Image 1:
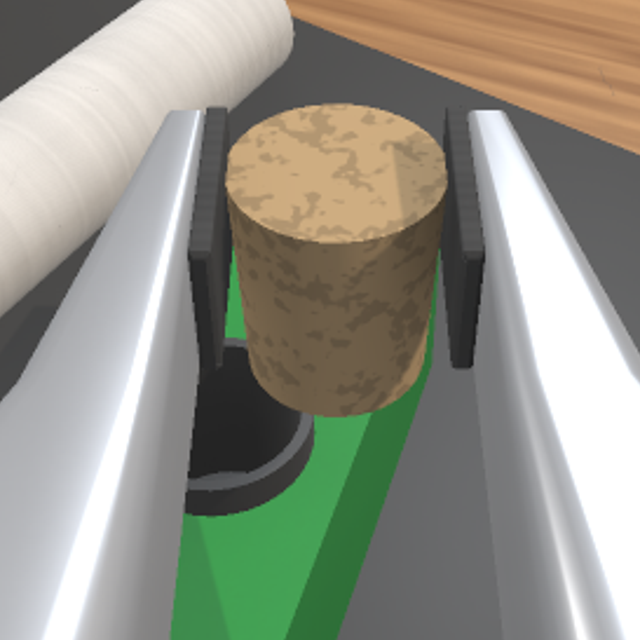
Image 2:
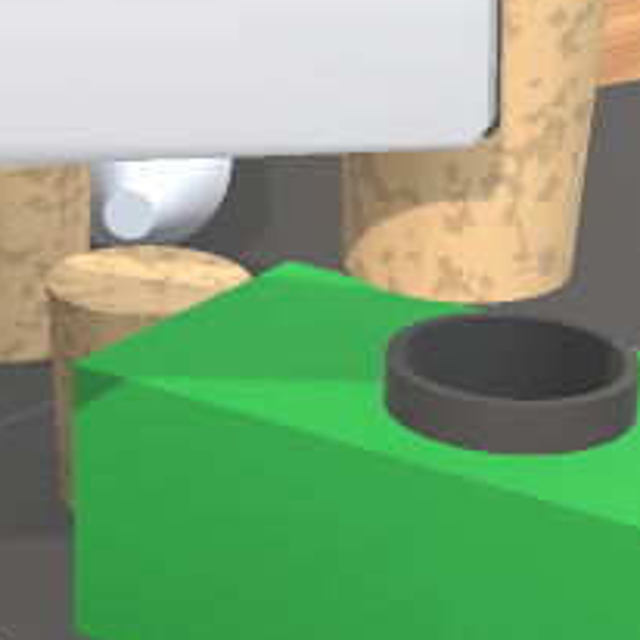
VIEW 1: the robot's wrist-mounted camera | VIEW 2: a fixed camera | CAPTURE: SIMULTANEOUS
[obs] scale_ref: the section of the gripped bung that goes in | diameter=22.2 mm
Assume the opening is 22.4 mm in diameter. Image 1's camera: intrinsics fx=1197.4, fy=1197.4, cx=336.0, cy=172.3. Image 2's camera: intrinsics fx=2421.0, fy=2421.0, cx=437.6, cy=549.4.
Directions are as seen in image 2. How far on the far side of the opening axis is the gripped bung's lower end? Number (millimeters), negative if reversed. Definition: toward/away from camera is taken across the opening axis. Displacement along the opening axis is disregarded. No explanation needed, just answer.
-15
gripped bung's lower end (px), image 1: (336, 349)
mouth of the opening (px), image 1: (215, 408)
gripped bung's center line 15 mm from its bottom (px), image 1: (336, 255)
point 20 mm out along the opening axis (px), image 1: (204, 296)
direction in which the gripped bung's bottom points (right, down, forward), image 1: [0.00, 0.79, 0.62]
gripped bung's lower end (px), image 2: (456, 262)
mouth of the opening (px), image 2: (513, 356)
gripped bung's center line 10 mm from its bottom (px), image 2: (463, 156)
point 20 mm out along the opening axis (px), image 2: (527, 161)
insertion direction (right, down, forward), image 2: [-0.05, 0.90, 0.44]
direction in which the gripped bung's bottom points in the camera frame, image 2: [-0.05, 0.90, 0.44]
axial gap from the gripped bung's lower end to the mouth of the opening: 15 mm
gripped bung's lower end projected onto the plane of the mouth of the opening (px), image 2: (447, 409)
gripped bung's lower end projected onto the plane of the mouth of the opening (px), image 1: (336, 428)
